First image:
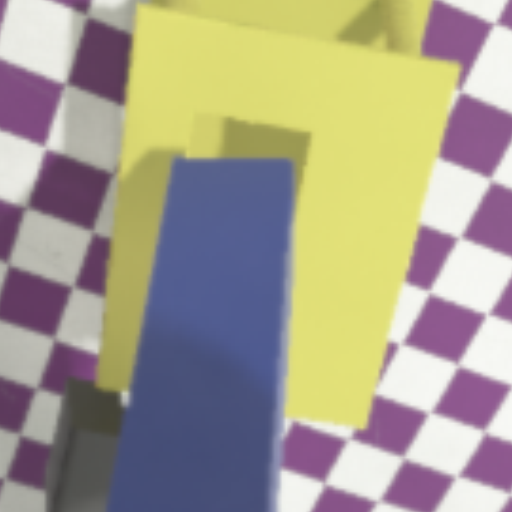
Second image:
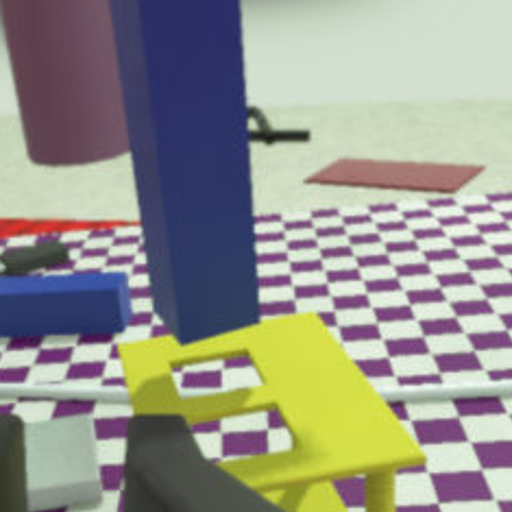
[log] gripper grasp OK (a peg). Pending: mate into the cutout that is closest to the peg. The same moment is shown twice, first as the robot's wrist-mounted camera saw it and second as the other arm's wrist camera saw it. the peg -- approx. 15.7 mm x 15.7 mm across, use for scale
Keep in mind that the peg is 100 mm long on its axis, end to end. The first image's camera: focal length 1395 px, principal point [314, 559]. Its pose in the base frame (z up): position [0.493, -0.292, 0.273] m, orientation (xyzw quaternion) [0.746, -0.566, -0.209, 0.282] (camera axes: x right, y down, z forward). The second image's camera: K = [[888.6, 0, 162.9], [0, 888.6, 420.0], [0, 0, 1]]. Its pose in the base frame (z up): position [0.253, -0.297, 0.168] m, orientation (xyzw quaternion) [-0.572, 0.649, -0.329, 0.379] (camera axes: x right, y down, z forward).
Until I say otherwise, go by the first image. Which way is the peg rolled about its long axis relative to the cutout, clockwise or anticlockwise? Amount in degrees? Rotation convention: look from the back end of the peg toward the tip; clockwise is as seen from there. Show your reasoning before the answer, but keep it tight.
Across its tip, its midline runs from [177, 209] to [294, 211]
Matched to the cutout, that would run from [177, 200] to [293, 221]
So it's rolled about 11° anticlockwise
=> 11° anticlockwise
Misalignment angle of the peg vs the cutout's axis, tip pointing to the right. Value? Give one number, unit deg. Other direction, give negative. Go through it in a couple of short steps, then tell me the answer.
Tip at [235, 210]
50 mm back along its center line: [205, 459]
If it were straight, that would be at [219, 427]
The difference has a component of 12.0 px to the left
At about 9.31 px/mm, that's 12.0 / 9.31 = 1.3 mm
Its back end leans asin(1.3 / 50) = 1° that way, so its tip points to the right
=> 1
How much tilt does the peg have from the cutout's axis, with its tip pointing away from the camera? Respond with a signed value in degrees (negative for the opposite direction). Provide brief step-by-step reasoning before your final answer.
If it were straight, the peg would be seen about 27° from end-on
It's seen about 32° from end-on
Its back end leans 32 - 27 = 5° further from the camera, so its tip points nearer to the camera
=> -5
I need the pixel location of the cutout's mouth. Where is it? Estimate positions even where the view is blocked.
[243, 177]
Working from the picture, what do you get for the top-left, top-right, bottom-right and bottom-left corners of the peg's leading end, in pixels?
[173, 156], [294, 159], [294, 261], [180, 259]
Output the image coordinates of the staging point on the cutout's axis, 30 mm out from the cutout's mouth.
[236, 284]
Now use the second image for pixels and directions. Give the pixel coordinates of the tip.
[205, 316]
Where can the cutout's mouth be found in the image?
[215, 371]
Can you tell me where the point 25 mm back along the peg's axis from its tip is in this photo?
[192, 188]
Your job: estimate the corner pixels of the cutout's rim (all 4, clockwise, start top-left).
[168, 361], [246, 347], [266, 383], [181, 398]
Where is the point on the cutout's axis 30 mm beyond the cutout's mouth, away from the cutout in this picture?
[200, 221]
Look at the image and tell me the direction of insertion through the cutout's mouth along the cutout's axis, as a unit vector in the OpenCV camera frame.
[0.11, 0.86, 0.50]
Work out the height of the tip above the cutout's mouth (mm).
11.5
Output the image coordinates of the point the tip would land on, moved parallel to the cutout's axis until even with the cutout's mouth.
[210, 371]
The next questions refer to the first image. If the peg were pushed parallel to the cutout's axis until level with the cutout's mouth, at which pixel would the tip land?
[238, 172]
